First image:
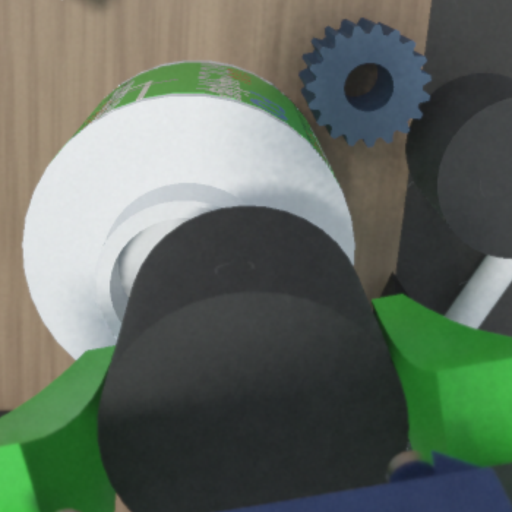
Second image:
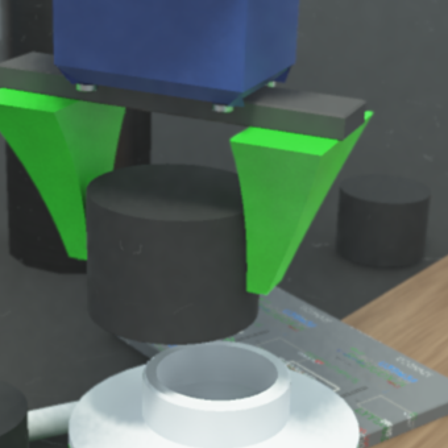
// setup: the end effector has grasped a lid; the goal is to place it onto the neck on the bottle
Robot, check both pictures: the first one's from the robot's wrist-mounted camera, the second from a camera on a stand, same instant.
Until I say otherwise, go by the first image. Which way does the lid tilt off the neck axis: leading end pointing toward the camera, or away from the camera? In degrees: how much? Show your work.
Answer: If it were straight, the lid would be seen about 30° from end-on
It's seen about 30° from end-on
Its tail end leans 30 - 30 = 0°
Final answer: 0°
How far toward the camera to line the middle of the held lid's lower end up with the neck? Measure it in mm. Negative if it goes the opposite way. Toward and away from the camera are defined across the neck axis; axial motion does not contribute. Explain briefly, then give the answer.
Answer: The first image: leading end at (246, 315), neck at (185, 289)
The second image: leading end at (173, 308), neck at (217, 371)
Let g be the gap along the axis, d the offset away from the first image's camera, and s the offset to the right in the first image
s ≈ 12.1 mm
In the first image it looks 3.5 mm out along the axis: 0.47 g + 0.88 d - 0.08 s = 3.5
In the second image it looks 15.9 mm out along the axis: 0.89 g + 0.38 d + 0.26 s = 15.9
Solving: g = 15.8 mm, d = -3.3 mm
Final answer: -3.3
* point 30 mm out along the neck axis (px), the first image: (175, 376)
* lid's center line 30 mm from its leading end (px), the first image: (252, 425)
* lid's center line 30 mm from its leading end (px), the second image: (176, 197)
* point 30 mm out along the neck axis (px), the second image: (221, 264)
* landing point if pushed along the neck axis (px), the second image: (172, 363)
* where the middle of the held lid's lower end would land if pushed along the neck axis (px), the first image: (244, 276)
